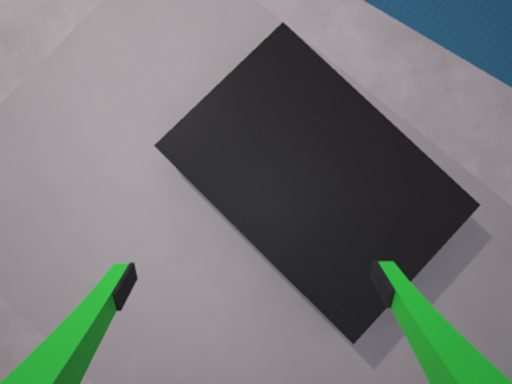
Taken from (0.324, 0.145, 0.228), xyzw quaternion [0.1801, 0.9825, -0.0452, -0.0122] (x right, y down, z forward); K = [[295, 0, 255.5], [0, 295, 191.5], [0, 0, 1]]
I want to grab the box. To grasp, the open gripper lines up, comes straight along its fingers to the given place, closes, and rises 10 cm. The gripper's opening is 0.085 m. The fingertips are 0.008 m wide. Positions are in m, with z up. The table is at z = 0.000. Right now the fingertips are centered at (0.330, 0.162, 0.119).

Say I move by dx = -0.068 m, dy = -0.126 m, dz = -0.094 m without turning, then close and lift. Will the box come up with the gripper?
No.

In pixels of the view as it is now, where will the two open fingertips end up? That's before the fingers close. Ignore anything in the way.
(221, 47) and (338, 47)

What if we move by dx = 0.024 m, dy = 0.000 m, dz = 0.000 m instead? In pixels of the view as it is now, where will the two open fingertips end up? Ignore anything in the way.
(73, 294) and (310, 292)

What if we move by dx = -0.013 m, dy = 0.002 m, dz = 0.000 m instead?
(172, 263) and (406, 261)

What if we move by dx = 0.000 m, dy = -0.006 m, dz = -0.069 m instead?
(178, 240) and (321, 239)

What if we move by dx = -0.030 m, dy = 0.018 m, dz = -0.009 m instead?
(233, 283) and (449, 281)

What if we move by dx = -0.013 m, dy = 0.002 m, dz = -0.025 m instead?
(188, 254) and (378, 252)

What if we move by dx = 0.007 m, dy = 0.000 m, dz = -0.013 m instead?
(132, 271) and (342, 269)
